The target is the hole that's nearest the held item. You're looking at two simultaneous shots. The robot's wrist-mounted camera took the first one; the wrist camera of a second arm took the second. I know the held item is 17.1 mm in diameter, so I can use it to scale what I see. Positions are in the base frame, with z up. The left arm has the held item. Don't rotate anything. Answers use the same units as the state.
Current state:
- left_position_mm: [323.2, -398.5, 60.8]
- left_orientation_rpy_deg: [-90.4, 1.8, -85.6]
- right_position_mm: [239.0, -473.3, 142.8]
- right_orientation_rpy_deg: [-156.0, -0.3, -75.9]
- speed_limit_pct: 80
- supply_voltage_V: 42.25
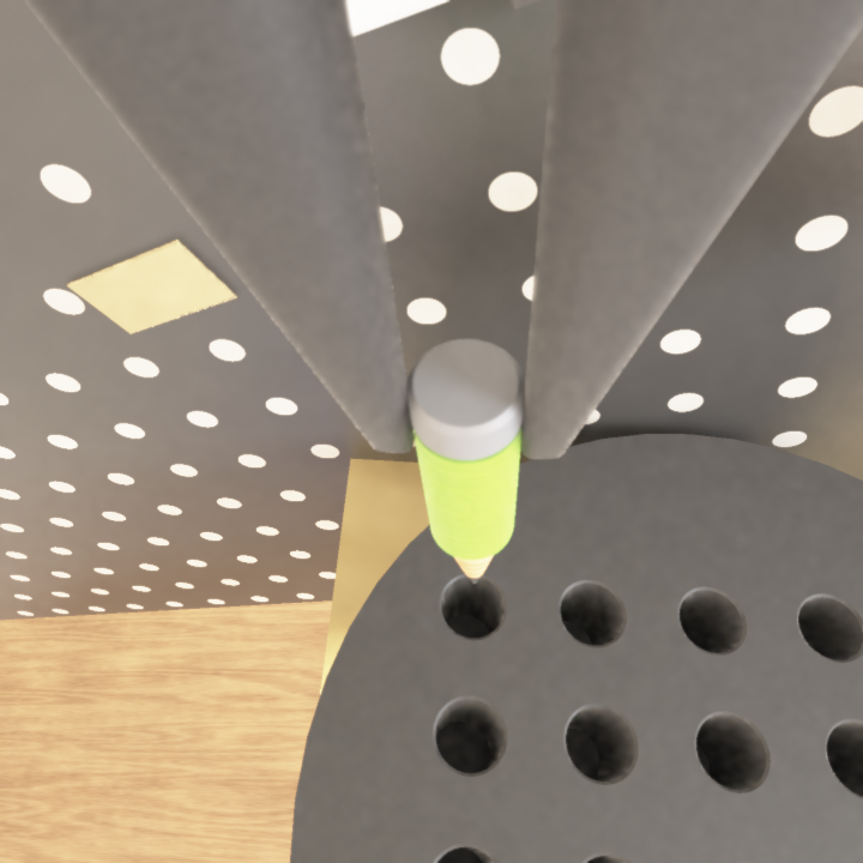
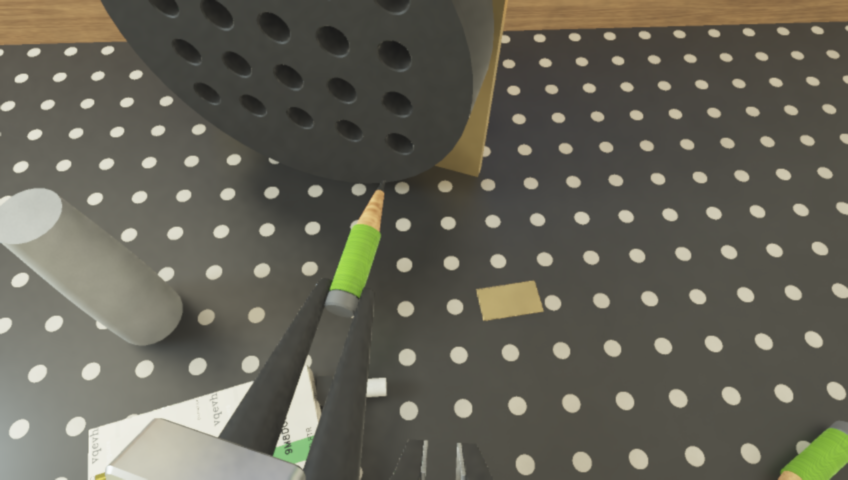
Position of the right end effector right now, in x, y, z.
[239.0, -473.3, 142.8]
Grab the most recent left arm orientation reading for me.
[-90.4, 1.8, -85.6]
